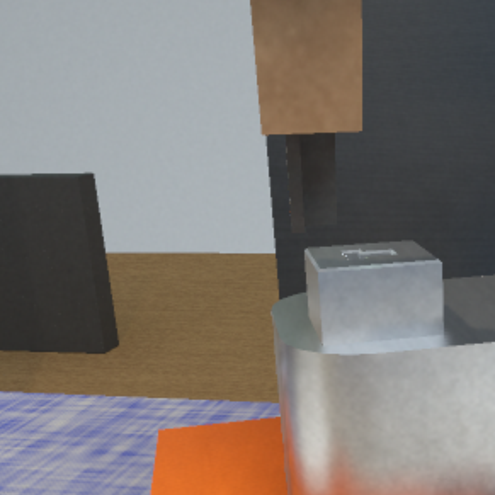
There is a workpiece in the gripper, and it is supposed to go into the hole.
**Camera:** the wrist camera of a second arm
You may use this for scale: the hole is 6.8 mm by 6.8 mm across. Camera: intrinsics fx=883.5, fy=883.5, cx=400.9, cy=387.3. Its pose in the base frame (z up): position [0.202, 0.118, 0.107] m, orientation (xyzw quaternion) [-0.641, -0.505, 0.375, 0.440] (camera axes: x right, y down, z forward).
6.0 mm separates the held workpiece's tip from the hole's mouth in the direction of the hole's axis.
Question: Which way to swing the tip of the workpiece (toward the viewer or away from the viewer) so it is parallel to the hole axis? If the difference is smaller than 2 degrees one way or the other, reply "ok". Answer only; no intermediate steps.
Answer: Toward

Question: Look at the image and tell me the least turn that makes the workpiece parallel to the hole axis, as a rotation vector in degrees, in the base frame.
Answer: [-1, -24, 0]

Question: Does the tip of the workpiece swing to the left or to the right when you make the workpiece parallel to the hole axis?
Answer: Right
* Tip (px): (313,220)

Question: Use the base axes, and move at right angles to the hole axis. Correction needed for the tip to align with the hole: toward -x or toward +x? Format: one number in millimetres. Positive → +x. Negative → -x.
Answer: -4

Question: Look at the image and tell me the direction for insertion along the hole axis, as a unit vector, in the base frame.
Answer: [0.00, 0.00, -1.00]

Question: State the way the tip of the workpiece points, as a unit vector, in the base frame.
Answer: [-0.40, 0.02, -0.91]
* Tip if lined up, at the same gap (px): (367,212)
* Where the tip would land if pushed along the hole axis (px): (316,262)
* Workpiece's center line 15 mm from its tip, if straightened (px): (306,108)

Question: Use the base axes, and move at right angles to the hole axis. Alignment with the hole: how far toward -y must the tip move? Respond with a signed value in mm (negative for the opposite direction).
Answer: -8

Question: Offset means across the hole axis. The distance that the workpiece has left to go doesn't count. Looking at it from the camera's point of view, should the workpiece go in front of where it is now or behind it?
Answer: behind
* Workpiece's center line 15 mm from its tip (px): (309,119)
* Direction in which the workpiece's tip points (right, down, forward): [-0.03, 0.73, 0.68]
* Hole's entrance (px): (369,253)
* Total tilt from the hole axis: 23.9 degrees
